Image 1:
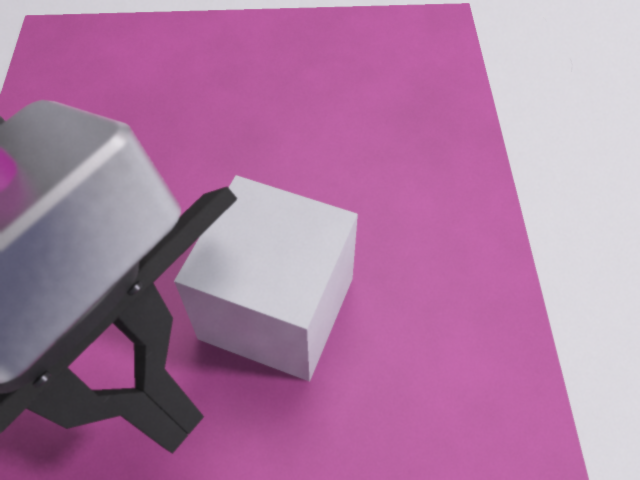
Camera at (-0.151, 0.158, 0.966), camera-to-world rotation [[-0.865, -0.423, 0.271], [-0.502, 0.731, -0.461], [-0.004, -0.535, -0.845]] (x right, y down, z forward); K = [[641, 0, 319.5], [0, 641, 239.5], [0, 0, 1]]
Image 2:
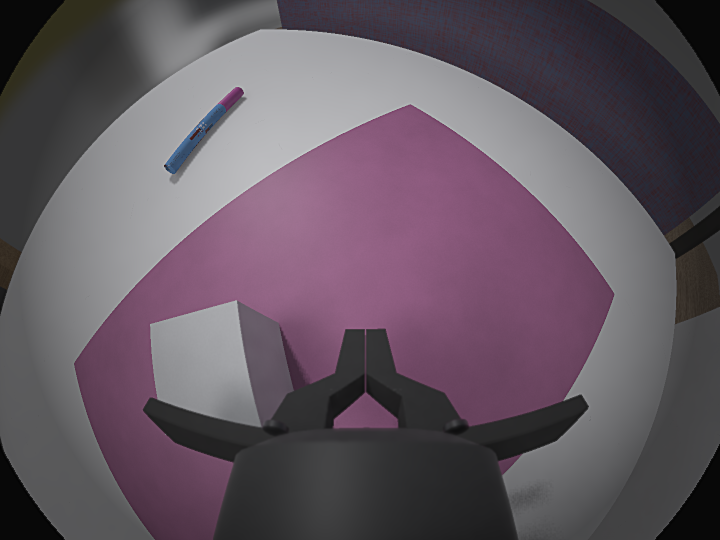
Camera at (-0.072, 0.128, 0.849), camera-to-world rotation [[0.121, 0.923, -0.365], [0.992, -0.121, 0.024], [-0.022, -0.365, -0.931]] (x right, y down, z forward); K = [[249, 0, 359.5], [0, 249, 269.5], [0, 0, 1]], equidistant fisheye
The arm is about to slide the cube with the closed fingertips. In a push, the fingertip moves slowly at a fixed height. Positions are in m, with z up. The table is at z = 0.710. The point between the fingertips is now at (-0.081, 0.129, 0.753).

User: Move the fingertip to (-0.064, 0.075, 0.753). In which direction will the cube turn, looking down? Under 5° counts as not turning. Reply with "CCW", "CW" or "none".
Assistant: CW

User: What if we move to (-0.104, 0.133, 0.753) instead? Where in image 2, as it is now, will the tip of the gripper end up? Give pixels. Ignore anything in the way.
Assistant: (368, 282)

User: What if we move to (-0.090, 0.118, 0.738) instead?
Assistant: (337, 326)

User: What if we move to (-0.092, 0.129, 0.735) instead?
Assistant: (362, 320)

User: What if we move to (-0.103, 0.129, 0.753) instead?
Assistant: (358, 286)

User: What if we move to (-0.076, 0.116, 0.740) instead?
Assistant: (338, 356)

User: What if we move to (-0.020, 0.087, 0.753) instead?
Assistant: (280, 488)
